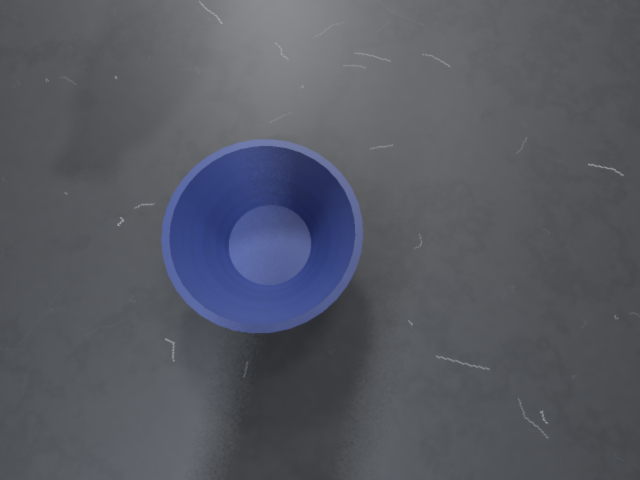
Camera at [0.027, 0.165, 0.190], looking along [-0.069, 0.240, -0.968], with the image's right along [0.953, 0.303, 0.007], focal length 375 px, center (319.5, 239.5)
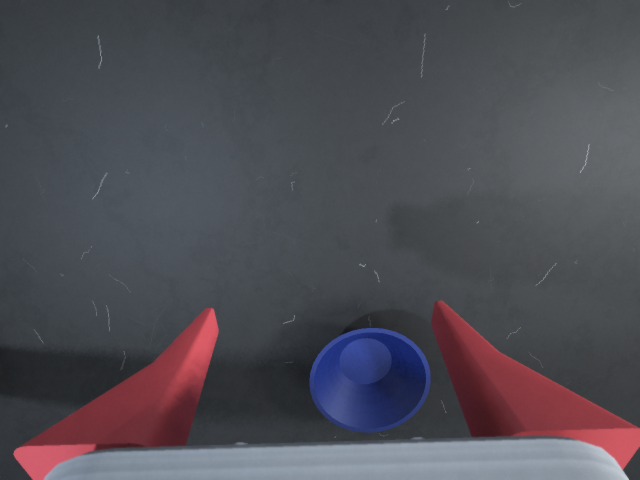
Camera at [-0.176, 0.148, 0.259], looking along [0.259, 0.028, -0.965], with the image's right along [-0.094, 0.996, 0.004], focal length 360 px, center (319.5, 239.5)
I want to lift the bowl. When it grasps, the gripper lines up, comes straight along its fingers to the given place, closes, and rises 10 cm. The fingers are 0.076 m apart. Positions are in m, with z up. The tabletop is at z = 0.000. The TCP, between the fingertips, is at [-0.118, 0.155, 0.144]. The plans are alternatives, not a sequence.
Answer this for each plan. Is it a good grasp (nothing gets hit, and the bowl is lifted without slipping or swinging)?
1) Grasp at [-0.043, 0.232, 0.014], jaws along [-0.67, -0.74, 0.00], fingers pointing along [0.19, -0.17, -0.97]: No
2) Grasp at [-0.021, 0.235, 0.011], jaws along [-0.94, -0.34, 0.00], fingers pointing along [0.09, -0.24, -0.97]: No
